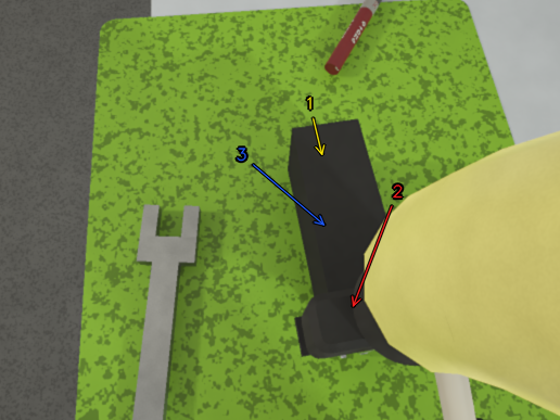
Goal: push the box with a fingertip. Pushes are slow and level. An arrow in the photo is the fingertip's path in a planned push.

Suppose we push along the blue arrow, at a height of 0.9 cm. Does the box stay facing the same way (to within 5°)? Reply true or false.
false
